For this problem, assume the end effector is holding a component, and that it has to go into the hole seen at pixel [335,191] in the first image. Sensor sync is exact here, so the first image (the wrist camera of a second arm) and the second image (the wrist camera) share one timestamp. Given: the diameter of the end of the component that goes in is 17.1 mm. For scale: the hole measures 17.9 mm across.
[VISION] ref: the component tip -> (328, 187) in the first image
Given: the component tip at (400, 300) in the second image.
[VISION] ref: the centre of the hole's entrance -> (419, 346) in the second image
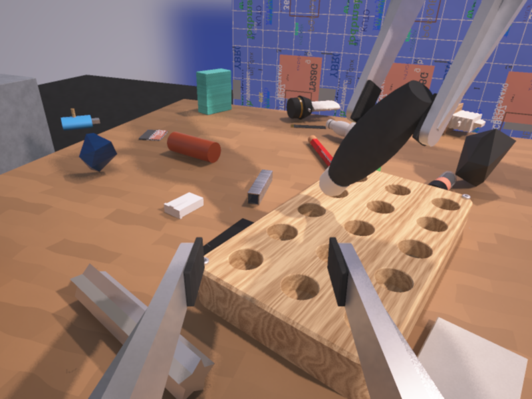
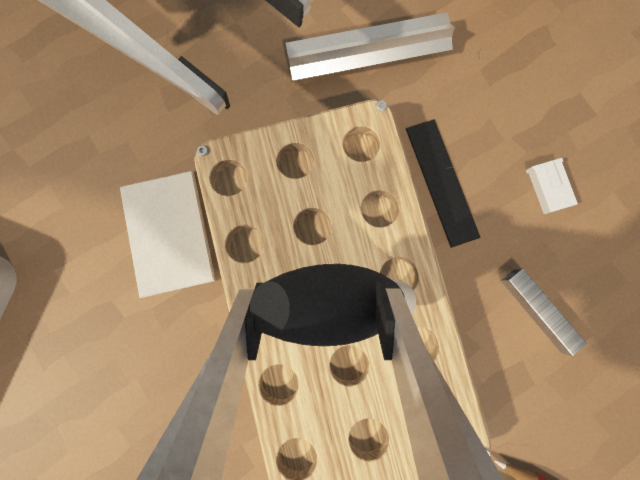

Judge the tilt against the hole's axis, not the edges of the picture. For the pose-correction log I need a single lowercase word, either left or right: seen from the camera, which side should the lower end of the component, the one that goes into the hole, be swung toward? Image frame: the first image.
right

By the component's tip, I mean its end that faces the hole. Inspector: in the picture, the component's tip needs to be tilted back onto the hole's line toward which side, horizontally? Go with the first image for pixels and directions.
Right

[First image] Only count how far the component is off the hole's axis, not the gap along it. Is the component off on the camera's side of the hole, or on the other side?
the camera's side

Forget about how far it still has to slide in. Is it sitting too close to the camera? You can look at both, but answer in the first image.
Yes

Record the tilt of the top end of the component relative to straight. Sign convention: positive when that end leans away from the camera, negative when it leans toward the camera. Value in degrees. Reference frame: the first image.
-23.8°

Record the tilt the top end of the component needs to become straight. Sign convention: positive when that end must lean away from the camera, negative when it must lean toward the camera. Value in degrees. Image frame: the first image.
23.8°
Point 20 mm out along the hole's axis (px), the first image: (338, 165)
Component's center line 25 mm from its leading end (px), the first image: (350, 164)
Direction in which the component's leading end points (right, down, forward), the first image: [-0.38, 0.50, 0.78]
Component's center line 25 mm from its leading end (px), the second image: (373, 301)
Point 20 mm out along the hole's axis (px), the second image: (431, 353)
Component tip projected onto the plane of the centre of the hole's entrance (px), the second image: (394, 299)
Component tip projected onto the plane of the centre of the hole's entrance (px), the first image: (325, 206)
